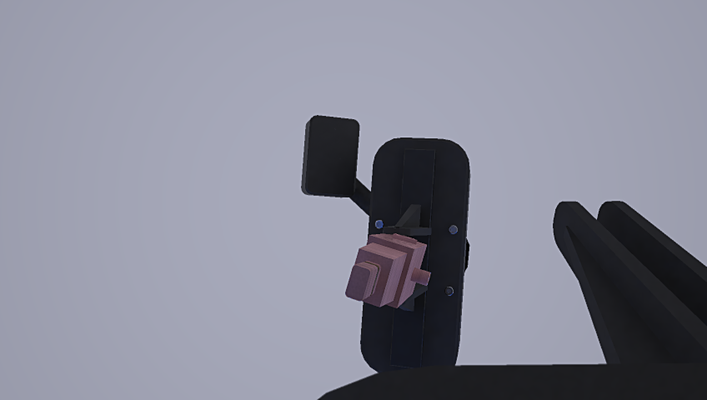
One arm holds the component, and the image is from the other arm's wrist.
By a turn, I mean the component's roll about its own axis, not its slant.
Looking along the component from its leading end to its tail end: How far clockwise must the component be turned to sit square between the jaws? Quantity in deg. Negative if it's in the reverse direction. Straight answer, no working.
-13
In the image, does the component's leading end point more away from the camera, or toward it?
toward
